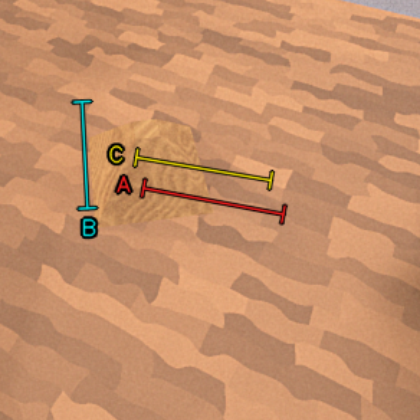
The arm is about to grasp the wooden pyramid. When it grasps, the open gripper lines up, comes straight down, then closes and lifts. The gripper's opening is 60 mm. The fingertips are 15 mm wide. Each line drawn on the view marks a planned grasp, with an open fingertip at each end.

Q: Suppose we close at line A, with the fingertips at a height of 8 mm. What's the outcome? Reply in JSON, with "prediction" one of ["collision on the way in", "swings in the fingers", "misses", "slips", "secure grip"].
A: {"prediction": "collision on the way in"}
